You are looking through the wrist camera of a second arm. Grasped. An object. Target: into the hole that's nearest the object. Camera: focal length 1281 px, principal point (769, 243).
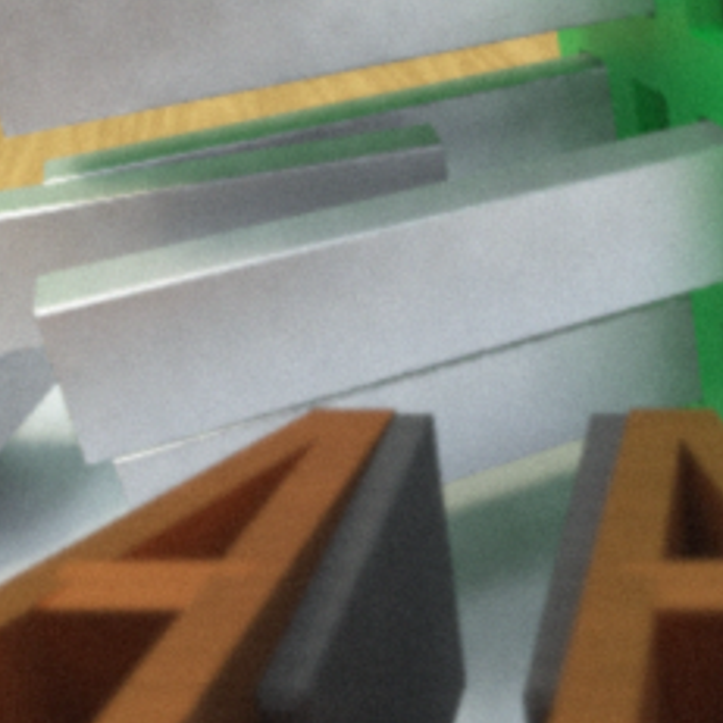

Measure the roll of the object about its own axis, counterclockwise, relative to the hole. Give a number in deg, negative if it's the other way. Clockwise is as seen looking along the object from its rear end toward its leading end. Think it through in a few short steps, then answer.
Across its leading end, its midline runs from (436, 132) to (456, 253)
Matched to the hole, that would run from (436, 132) to (456, 253)
So it's rolled about 0°
Final answer: 0

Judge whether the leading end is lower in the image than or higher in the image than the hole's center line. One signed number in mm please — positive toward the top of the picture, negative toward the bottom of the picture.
0.8

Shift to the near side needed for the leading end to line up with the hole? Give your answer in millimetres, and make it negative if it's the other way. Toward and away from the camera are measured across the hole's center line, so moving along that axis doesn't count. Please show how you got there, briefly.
Leading end at (446, 193), hole at (656, 150)
Gap along the axis ≈ 26.5 mm
Pushed straight in, it lands at (642, 147)
Its miss has a component of 12.3 px to the far side
Scale that way ≈ 2.47 px/mm
Offset = 12.3 / 2.47 = 5.0 mm
Final answer: 5.0

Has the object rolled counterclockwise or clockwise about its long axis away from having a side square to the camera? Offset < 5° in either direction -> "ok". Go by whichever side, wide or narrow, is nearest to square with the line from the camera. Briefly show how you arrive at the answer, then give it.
Across its leading end, its midline runs from (436, 132) to (456, 253)
Square to the camera, that would run from (434, 130) to (459, 256)
So it's rolled about 19° clockwise
Final answer: clockwise

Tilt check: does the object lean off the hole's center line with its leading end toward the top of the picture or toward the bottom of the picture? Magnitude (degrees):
down, 4°

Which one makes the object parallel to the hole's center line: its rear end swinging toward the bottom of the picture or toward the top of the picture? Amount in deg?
down, 4°
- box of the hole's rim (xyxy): [631, 76, 682, 226]
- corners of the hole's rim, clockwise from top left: (631, 76), (666, 95), (682, 226), (647, 200)
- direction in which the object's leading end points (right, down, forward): [0.93, -0.19, 0.31]
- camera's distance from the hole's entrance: 16.7 cm
